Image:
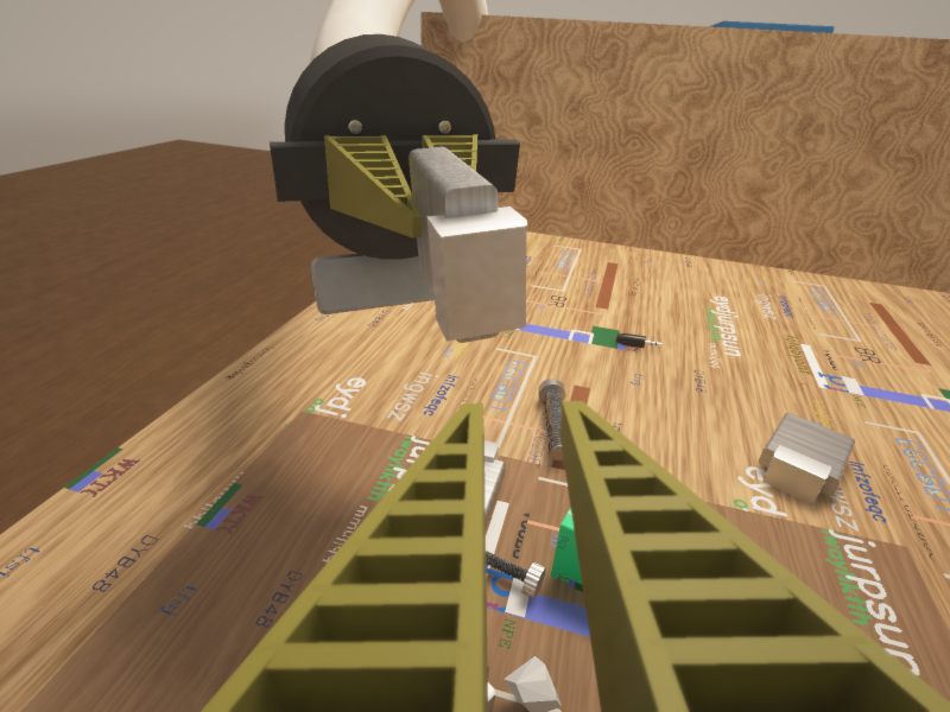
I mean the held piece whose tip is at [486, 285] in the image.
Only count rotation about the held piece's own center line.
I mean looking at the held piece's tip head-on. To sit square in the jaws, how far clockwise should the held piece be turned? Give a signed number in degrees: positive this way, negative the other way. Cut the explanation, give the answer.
+5
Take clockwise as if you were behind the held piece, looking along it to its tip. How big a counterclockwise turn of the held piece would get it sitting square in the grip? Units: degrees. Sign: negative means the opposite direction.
+5
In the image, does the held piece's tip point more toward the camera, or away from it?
Toward
